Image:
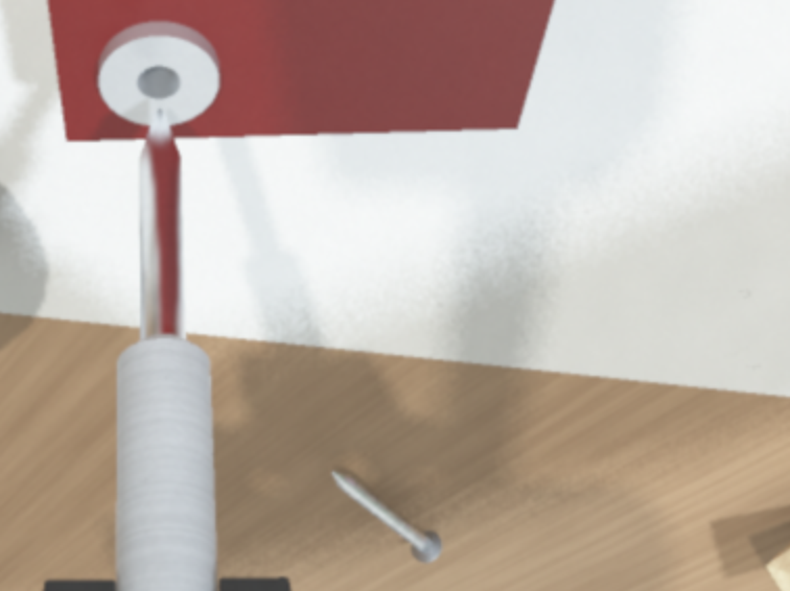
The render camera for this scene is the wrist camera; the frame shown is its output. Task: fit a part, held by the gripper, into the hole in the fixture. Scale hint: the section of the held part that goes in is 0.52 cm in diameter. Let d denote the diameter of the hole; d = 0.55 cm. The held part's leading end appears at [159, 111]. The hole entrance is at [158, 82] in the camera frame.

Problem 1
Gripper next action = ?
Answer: It's lined up and straight, so slide it straight in.
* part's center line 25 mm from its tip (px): [162, 276]
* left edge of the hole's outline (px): [136, 83]
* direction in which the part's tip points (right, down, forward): [-0.01, -0.89, 0.45]
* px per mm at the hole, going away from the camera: 6.0
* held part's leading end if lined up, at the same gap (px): [159, 110]
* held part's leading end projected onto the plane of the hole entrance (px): [159, 83]
